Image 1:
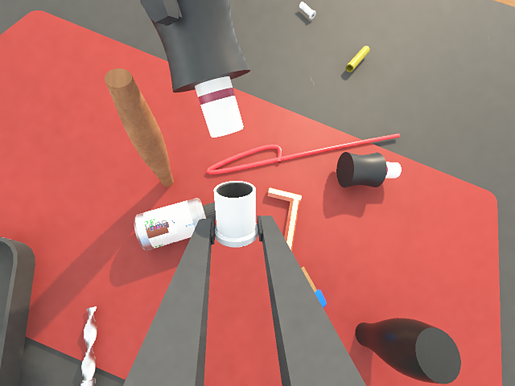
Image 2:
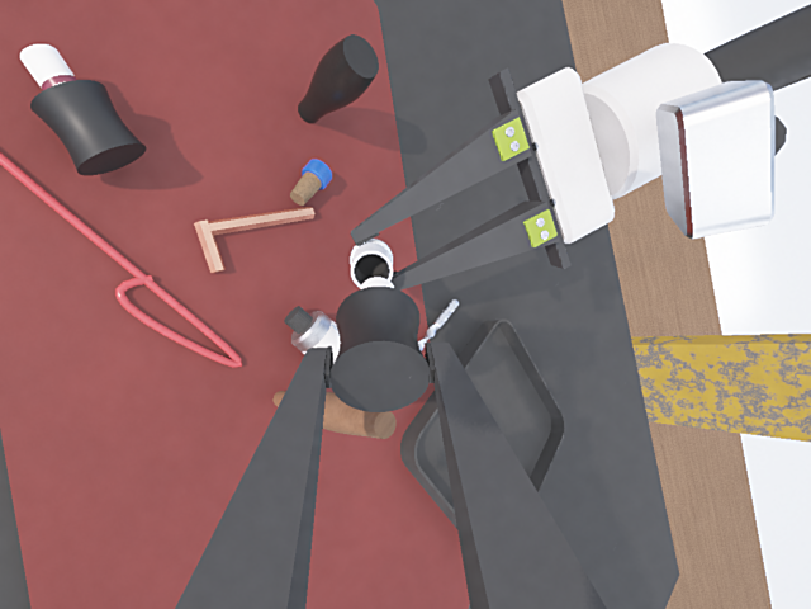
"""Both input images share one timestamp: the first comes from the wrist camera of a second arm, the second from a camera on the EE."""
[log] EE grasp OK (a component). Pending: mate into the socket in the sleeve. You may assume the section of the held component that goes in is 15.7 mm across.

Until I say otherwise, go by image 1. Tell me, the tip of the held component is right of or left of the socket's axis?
left
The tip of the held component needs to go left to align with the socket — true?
no
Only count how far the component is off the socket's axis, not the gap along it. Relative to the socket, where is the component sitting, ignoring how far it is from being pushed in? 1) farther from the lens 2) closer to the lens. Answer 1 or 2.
2
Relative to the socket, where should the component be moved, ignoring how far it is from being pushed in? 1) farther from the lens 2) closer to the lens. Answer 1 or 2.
1
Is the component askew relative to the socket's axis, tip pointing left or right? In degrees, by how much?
right, 14 degrees
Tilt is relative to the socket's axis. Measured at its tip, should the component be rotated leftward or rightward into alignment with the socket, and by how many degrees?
Leftward, 14°
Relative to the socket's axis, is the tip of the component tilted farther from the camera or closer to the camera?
closer
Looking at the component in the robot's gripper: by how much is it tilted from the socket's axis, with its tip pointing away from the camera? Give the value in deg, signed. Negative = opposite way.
-7
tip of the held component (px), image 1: [227, 132]
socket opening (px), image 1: [234, 189]
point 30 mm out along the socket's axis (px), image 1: [232, 132]
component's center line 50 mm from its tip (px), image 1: [189, 8]
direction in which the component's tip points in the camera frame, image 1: [0.26, 0.90, 0.35]
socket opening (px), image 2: [371, 271]
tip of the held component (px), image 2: [377, 291]
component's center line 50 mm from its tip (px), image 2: [380, 369]
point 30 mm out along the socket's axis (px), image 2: [372, 288]
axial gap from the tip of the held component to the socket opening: 30.3 mm
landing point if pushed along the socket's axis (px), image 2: [376, 273]
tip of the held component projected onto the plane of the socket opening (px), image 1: [230, 190]
